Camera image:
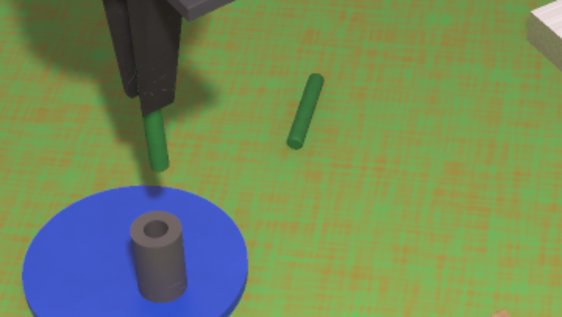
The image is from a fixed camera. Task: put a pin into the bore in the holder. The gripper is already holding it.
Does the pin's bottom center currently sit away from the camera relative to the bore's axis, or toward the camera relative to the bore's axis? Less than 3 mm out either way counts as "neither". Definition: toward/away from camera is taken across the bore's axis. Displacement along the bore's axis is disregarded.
away

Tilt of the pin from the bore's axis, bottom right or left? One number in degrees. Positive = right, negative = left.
2

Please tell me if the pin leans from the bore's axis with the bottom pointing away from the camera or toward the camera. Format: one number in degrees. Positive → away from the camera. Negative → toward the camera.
-5

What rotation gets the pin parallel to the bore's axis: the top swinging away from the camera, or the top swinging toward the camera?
toward

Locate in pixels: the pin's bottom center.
(160, 167)

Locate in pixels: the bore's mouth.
(155, 229)

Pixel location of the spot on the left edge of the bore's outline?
(143, 230)

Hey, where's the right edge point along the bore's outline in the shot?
(168, 227)

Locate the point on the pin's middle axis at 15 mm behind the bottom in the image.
(155, 137)

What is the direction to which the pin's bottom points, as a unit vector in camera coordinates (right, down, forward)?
[0.12, 0.66, 0.74]

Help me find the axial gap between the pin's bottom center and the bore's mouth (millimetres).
20.4 mm

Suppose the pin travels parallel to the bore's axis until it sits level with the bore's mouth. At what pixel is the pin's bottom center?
(164, 203)
